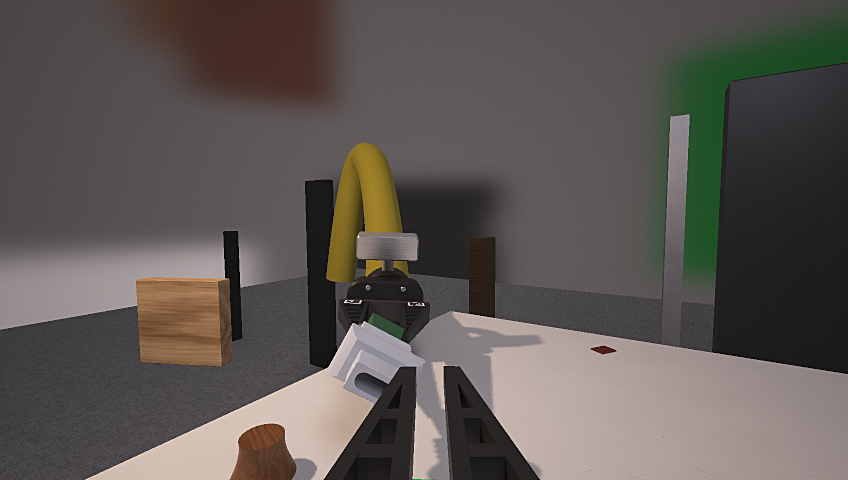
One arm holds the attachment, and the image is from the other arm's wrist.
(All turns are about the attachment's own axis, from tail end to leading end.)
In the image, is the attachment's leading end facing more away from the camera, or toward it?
Toward
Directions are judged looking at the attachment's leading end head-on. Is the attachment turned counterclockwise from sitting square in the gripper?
No
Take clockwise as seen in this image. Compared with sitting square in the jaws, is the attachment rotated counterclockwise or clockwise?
Clockwise
